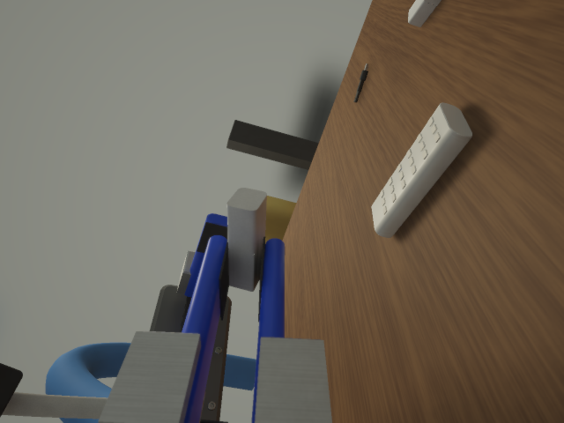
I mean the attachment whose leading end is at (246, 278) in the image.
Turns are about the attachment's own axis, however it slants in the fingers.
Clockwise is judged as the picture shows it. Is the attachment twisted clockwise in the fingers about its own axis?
Yes

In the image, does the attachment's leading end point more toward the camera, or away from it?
Away
